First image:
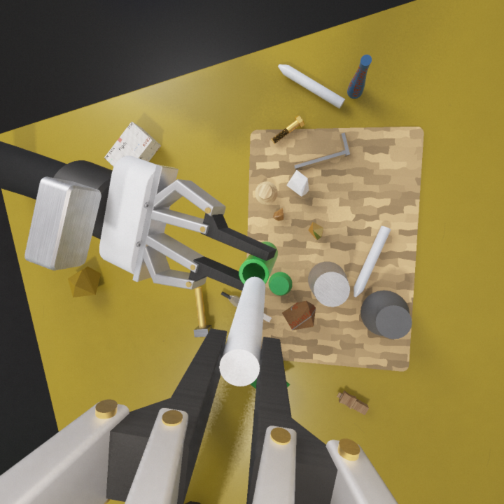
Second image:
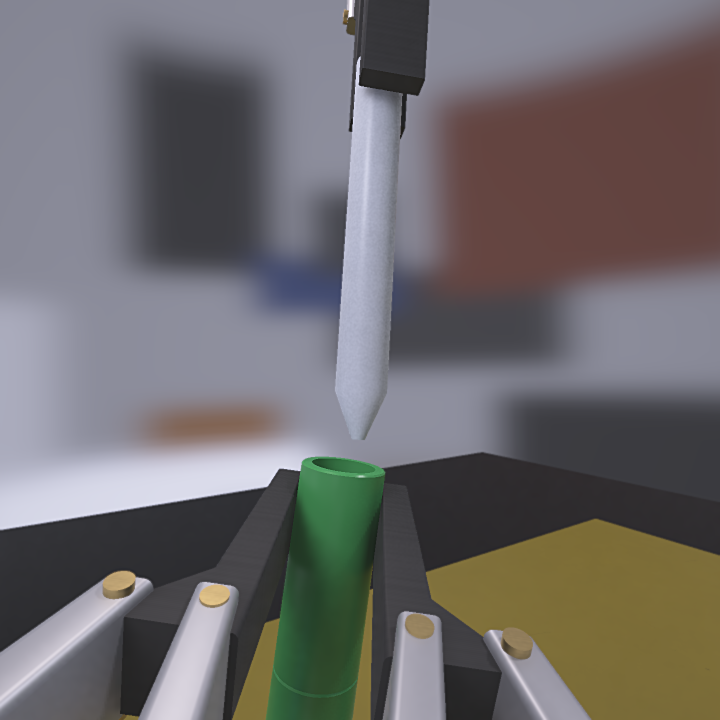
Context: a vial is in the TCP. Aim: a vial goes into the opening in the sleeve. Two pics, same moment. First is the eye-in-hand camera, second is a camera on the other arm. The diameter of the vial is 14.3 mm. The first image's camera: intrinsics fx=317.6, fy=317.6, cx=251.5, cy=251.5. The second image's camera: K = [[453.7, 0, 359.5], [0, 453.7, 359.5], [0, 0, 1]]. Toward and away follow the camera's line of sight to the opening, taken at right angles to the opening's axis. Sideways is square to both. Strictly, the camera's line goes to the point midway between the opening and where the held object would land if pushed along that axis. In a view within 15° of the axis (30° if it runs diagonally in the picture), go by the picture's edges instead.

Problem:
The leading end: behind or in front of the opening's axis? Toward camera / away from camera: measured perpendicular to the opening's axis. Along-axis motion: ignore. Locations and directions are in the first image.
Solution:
Behind
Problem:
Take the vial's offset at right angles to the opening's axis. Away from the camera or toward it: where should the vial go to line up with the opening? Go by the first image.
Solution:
Toward it
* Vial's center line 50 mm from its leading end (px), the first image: (250, 307)
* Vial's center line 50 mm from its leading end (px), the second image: (368, 261)
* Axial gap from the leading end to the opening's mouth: 6.7 mm
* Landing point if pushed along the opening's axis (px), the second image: (354, 464)
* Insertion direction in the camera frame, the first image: [0.18, -0.22, 0.96]
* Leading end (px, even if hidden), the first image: (255, 282)
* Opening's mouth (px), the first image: (253, 274)
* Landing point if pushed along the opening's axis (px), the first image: (257, 279)
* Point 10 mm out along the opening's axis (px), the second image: (348, 427)
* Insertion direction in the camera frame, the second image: [-0.14, 0.99, -0.04]
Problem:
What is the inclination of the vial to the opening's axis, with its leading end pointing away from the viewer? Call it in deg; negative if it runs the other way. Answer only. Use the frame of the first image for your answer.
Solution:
5
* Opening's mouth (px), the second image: (343, 465)
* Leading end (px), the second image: (358, 439)
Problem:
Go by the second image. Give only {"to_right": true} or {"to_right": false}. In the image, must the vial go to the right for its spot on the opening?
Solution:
{"to_right": false}
